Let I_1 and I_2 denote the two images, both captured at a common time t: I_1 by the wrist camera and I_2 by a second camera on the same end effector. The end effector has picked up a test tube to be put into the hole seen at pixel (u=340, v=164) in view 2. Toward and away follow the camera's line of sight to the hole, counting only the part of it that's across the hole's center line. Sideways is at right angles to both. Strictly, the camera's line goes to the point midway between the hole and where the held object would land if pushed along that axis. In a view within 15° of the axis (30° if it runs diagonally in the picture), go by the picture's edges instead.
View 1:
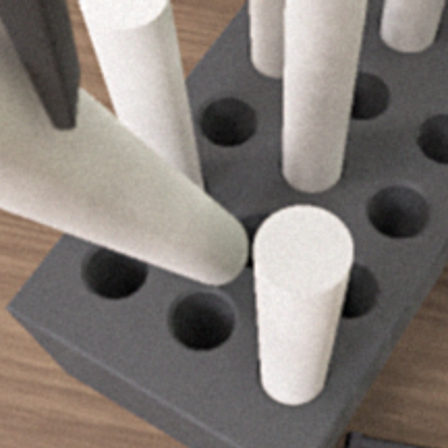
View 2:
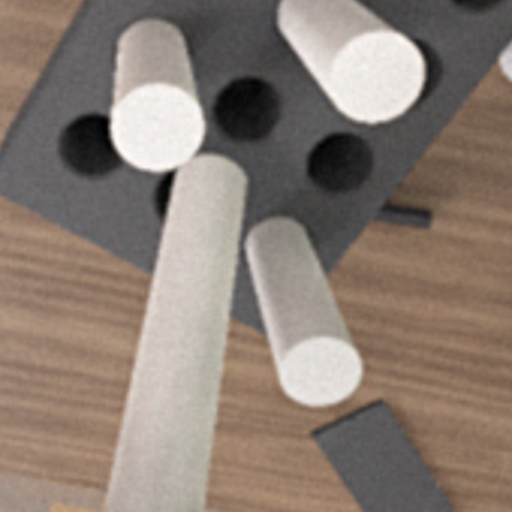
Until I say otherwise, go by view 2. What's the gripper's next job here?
Tilt the test tube's back end 21° right and 19° towards the camera, pivoting on its tip. Move the test tube 3.02 cm right and 1.62 cm away from the camera. Then guide it straight in.
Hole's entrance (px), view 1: (348, 287)
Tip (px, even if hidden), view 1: (216, 249)
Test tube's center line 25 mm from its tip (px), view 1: (178, 227)
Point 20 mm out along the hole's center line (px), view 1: (359, 239)
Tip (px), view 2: (211, 175)
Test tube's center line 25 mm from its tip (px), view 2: (196, 262)
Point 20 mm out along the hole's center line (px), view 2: (362, 199)
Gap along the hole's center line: 1.22 cm
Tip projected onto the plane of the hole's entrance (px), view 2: (207, 155)
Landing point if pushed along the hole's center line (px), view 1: (221, 278)
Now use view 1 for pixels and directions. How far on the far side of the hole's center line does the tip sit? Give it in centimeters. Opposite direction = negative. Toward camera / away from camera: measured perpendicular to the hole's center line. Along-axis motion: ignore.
0.18
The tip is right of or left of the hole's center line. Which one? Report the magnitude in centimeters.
3.42 cm left
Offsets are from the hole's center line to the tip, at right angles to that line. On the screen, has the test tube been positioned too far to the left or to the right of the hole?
It has been positioned too far to the left.
